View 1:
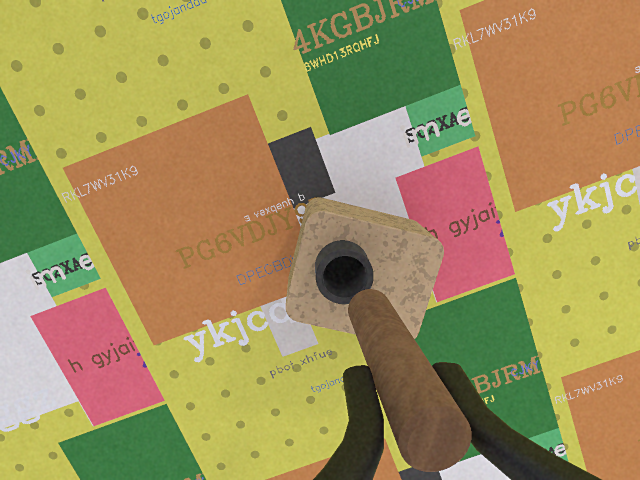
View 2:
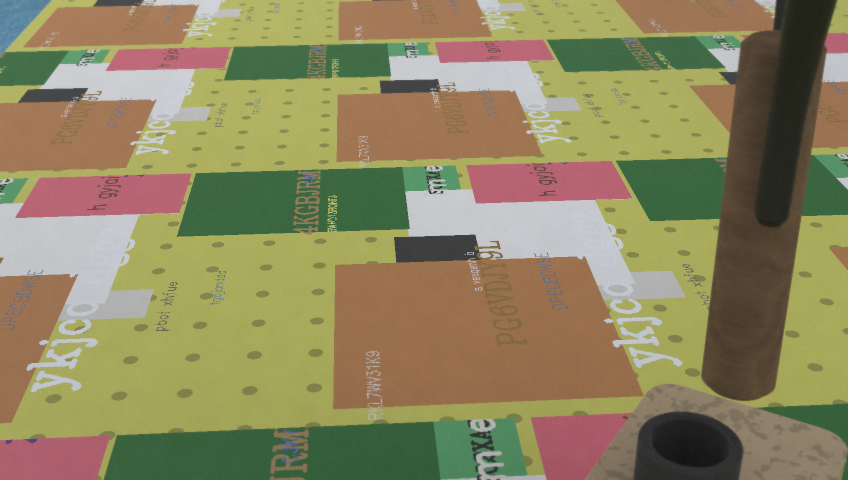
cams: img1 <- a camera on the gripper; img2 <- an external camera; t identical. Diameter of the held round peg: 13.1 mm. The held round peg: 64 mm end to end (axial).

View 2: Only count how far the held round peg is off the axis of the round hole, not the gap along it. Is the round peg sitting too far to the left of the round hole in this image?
No

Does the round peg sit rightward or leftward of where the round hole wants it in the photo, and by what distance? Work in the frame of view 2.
Rightward, 6.7 mm

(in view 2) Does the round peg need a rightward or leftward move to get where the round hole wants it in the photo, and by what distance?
Leftward, 6.7 mm

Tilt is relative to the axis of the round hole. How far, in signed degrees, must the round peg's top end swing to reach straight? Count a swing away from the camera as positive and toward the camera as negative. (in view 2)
-3°

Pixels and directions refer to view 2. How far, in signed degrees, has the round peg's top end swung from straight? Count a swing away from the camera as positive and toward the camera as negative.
+3°

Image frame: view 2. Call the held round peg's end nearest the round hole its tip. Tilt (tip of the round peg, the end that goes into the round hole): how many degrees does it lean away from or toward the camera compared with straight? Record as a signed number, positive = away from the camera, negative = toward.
-3°

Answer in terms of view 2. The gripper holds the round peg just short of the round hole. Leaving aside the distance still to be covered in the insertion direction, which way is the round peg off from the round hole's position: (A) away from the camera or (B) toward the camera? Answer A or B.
A

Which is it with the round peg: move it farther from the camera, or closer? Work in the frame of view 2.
Move it closer to the camera, 6.7 mm.

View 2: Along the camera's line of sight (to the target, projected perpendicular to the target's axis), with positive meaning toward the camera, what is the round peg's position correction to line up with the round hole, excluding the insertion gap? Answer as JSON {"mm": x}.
{"mm": 6.7}
